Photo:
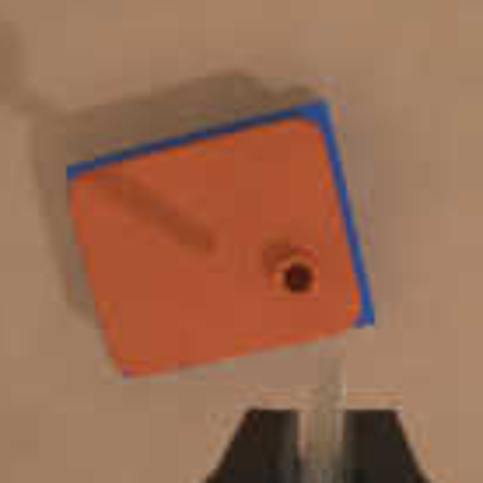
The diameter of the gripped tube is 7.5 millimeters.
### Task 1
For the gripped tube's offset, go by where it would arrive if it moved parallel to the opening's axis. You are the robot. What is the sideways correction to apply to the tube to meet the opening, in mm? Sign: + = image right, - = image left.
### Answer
-9 mm
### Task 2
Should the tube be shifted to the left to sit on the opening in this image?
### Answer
Yes
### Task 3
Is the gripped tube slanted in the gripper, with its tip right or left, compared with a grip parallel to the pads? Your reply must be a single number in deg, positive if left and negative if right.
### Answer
-1
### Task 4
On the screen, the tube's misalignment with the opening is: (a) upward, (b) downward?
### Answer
(b) downward
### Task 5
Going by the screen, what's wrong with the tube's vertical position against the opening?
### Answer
It's low
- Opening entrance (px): (297,278)
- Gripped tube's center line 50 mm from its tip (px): (322,455)
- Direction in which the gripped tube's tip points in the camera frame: [0.02, -0.20, 0.98]
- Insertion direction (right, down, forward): [0.00, -0.20, 0.98]
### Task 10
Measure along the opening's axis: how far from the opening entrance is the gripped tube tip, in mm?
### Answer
Unclear from nearly end-on: roughly 28 to 52 mm. A side view would help.
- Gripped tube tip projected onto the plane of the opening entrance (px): (331,335)
